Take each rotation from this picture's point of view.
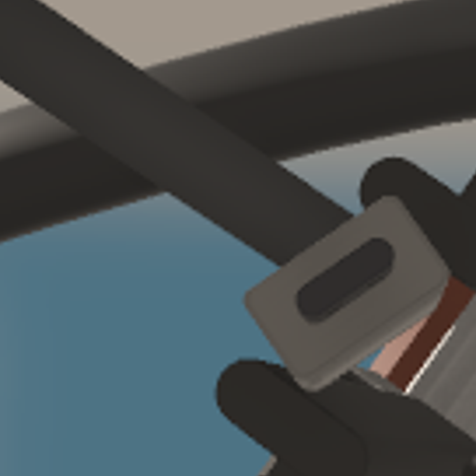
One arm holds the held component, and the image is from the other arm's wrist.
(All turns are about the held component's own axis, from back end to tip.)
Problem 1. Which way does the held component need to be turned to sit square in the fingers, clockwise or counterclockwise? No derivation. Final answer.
Counterclockwise

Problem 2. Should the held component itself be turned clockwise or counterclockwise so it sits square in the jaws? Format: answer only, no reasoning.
Counterclockwise
